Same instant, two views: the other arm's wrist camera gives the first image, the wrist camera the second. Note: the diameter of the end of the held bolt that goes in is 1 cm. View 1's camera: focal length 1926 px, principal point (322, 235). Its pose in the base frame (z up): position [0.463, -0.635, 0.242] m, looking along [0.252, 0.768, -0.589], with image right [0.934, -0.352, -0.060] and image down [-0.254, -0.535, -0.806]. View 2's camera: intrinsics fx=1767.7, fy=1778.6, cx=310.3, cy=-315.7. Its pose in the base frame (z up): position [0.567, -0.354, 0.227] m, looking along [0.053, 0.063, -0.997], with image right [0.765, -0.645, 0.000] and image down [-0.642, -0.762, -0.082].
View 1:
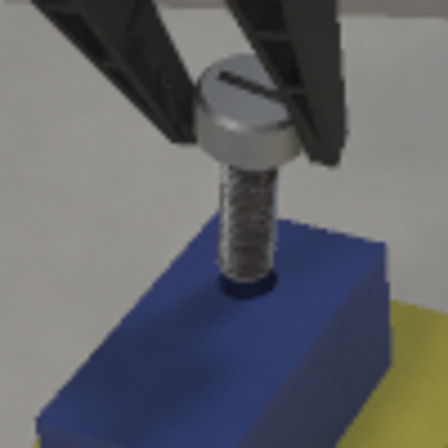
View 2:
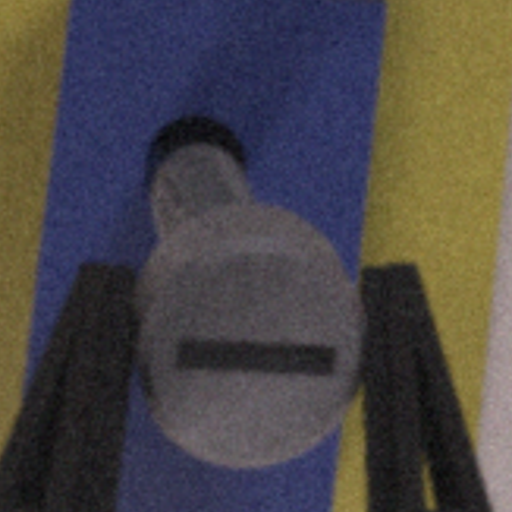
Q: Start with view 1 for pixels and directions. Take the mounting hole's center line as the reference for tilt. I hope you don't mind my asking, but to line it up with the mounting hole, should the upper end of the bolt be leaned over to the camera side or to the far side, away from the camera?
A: Far side
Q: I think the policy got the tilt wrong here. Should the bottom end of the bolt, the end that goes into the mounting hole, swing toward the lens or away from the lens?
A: toward
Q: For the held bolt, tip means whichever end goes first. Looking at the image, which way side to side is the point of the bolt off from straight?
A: Left
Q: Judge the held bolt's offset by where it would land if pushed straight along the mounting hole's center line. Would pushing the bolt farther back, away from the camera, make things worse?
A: No
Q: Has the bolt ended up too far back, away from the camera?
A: No
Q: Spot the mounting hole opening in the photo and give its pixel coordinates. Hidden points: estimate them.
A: (247, 280)
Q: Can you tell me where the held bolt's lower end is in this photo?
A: (245, 262)
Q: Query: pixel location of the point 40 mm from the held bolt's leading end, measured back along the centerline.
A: (254, 93)
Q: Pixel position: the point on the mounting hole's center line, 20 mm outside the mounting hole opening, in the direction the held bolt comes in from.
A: (237, 188)
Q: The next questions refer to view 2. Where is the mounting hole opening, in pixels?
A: (195, 166)
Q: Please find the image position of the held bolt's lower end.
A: (197, 189)
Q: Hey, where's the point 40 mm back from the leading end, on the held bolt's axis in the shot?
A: (254, 351)
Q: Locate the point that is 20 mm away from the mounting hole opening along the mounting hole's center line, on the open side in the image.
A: (181, 206)
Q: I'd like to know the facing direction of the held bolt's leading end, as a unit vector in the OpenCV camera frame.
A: [-0.18, -0.05, 0.98]
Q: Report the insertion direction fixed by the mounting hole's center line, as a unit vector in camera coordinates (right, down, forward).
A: [0.00, 0.08, 1.00]
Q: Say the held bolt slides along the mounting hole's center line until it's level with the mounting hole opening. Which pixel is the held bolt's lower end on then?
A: (200, 179)
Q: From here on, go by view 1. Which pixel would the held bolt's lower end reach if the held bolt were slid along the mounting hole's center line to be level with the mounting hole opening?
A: (247, 285)
